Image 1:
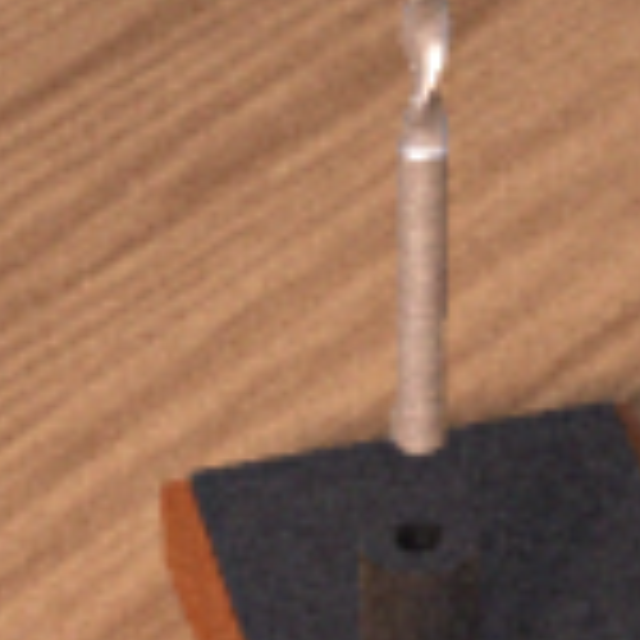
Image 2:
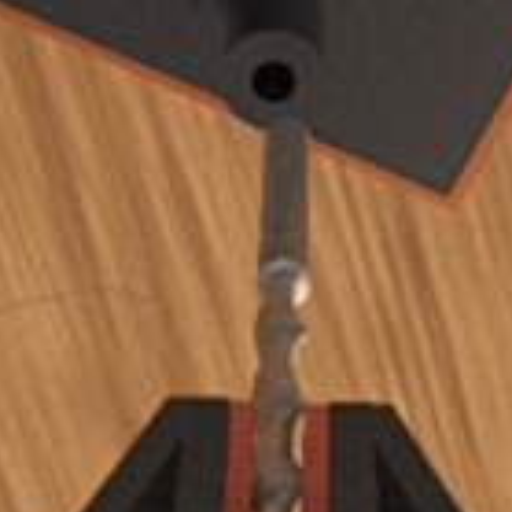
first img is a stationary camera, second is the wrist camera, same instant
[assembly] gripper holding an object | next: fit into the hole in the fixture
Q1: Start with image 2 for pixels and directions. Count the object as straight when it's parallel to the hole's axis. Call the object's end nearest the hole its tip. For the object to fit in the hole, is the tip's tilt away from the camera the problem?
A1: Yes
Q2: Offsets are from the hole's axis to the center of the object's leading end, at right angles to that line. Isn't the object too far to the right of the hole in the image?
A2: Yes
